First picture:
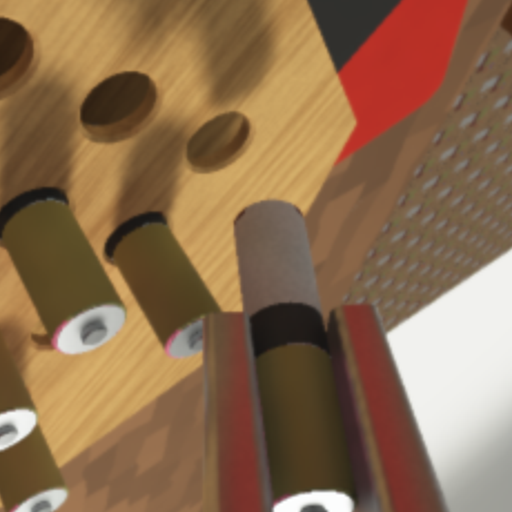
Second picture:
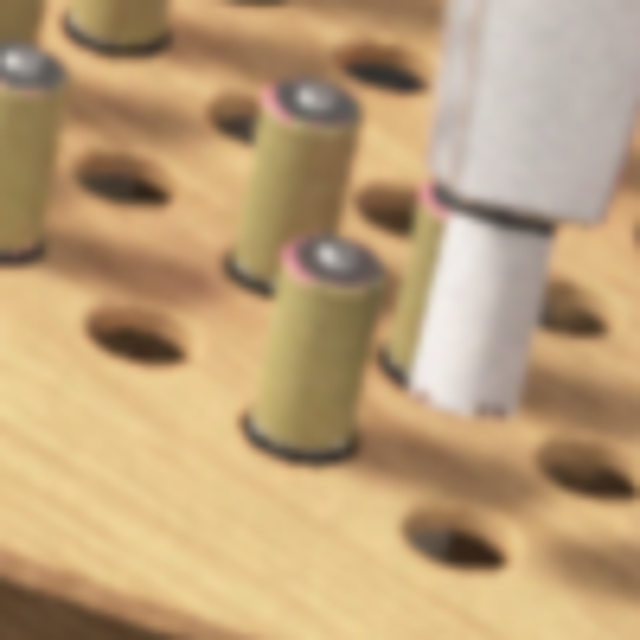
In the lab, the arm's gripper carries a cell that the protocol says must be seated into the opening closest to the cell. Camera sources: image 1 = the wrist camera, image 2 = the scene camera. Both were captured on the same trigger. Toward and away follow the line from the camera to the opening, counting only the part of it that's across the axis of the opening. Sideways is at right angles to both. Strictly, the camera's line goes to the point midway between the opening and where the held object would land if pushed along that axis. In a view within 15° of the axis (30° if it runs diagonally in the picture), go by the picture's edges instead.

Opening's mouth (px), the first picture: [220, 143]
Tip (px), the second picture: [461, 408]
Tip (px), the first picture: [268, 221]
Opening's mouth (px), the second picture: [461, 535]
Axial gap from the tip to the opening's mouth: 14.7 mm

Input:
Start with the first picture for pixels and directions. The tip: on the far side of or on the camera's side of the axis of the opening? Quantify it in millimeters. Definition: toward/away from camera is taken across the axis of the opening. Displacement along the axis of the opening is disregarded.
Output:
2.7 mm to the far side

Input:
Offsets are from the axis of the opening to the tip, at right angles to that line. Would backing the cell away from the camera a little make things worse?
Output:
Yes
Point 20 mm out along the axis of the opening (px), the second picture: [501, 367]
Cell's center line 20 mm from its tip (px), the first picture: [285, 334]
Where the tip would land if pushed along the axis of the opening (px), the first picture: [220, 155]

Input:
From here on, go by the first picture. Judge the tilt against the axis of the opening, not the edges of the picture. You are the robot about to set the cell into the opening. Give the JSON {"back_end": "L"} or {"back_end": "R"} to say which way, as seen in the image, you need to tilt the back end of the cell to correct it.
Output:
{"back_end": "R"}

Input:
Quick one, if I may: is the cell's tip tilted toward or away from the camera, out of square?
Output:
Away
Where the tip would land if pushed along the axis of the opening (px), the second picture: [432, 532]
